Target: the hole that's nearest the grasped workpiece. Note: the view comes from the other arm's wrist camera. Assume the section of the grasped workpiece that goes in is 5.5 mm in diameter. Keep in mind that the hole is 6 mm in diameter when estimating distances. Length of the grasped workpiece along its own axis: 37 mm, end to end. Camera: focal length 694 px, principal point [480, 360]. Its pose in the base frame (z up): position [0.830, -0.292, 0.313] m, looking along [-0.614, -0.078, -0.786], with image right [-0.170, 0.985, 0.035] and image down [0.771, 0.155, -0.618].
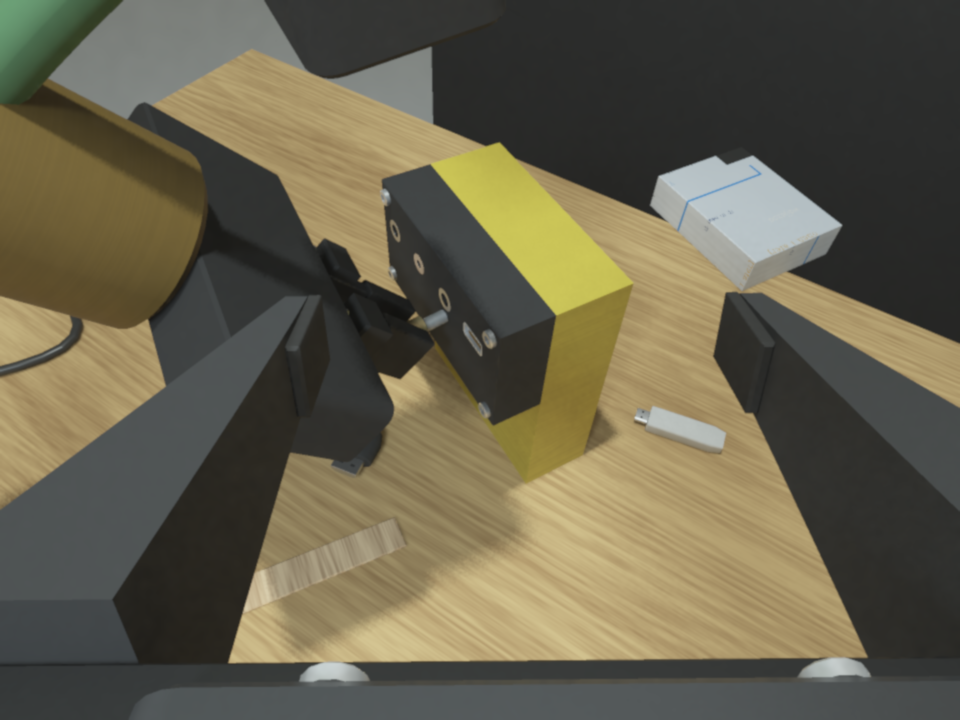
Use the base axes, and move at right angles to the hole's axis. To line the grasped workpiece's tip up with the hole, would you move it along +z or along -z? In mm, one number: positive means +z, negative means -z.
7.3

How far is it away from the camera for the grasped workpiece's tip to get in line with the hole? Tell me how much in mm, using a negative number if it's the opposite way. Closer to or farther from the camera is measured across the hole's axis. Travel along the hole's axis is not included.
-4.6

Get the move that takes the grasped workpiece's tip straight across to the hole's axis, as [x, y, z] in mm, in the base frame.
[-1.3, -1.1, 7.3]

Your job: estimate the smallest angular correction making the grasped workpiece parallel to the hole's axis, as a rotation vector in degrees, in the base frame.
[-2, -1, -4]

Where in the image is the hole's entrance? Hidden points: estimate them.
[444, 299]

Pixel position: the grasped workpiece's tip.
[445, 315]

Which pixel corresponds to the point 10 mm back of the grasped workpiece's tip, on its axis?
[425, 325]

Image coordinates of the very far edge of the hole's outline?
[442, 300]

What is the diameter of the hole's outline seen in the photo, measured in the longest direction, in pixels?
15 px

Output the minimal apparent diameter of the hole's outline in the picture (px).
5 px

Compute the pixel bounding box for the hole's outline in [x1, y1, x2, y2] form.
[441, 292, 448, 306]

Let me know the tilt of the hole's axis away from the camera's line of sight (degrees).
72°

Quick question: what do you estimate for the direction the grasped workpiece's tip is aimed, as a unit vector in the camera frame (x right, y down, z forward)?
[0.83, -0.44, 0.34]

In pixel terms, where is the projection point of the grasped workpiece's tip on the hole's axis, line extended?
[443, 300]
